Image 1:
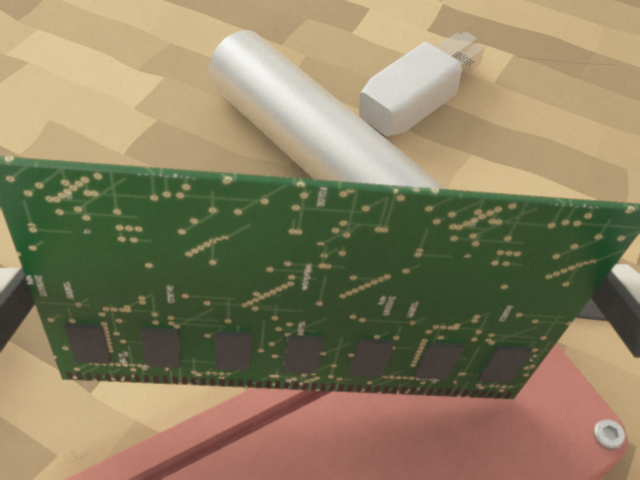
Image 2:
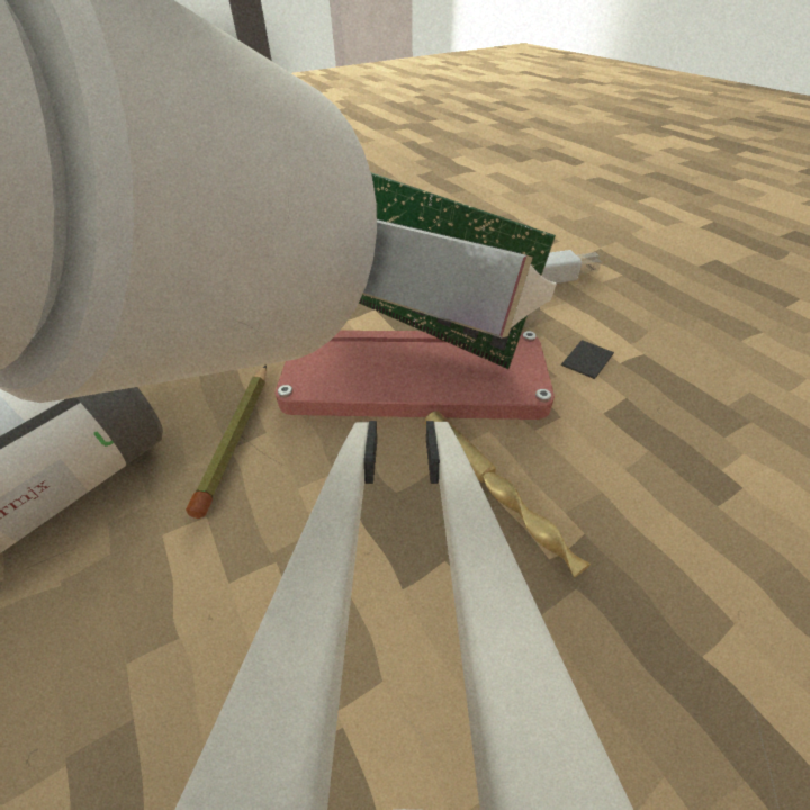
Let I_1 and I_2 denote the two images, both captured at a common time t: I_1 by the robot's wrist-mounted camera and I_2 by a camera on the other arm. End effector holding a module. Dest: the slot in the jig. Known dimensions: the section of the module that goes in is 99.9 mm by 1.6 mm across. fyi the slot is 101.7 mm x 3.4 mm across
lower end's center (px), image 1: (295, 387)
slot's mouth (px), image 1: (297, 401)
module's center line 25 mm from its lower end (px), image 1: (307, 328)
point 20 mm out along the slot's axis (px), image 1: (295, 362)
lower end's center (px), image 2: (417, 328)
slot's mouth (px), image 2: (417, 340)
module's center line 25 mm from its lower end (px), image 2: (423, 285)
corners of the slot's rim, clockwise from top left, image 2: (321, 337), (515, 339), (516, 343), (320, 341)
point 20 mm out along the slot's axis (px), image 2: (417, 306)
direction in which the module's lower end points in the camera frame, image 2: [-0.09, 0.68, 0.73]
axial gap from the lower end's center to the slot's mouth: 6.8 mm
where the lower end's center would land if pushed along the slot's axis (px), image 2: (417, 339)
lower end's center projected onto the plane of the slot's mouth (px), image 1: (295, 399)
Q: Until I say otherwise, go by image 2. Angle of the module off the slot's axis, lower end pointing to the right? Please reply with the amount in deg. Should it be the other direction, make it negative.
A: -7
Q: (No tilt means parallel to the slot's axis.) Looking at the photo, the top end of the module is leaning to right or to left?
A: right
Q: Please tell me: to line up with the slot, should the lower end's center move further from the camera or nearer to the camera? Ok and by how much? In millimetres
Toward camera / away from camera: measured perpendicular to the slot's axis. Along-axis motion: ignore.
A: 0.6 mm nearer
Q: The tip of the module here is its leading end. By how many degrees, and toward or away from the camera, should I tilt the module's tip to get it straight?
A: 2 degrees, toward the camera.
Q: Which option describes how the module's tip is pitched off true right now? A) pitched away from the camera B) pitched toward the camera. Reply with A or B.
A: A
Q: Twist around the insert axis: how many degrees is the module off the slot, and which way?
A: 28°, clockwise
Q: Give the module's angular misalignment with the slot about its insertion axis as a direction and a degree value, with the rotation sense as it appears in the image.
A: clockwise 28 deg
